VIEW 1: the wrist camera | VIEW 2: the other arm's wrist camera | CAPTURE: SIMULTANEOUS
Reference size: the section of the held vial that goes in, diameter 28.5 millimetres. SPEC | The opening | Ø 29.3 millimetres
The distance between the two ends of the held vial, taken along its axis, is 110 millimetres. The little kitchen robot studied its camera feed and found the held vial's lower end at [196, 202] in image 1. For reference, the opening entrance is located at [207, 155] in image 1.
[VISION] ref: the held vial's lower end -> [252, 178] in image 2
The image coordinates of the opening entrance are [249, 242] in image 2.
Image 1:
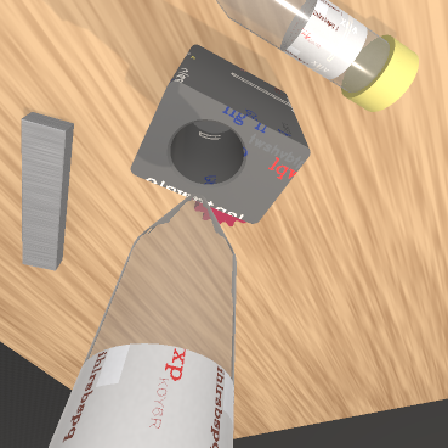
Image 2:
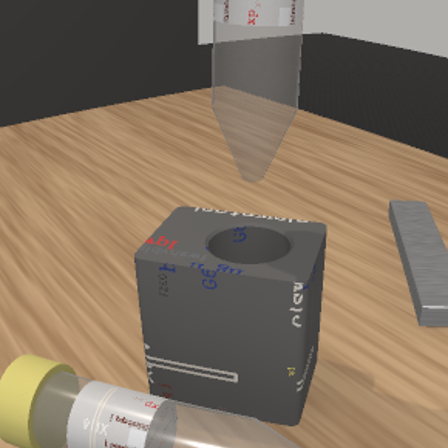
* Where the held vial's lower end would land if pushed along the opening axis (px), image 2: [251, 235]
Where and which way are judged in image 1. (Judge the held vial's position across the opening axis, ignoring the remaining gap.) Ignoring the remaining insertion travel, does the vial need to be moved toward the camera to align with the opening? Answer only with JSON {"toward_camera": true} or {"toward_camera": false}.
{"toward_camera": true}
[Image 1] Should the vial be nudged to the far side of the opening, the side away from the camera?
No
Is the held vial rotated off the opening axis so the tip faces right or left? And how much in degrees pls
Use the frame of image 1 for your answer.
1° right
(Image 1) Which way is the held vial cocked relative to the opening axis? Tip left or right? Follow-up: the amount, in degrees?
1° right
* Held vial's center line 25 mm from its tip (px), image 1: [184, 260]
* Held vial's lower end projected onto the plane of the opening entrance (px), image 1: [202, 166]
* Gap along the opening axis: 22 mm
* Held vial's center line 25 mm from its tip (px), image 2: [254, 108]
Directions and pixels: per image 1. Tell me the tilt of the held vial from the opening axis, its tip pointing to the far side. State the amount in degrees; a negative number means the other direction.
1
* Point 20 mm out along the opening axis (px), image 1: [202, 186]
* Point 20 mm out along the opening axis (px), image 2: [249, 189]
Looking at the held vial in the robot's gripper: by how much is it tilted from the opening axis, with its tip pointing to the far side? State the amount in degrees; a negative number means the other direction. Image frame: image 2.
1
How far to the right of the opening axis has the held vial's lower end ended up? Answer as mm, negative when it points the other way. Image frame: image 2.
1
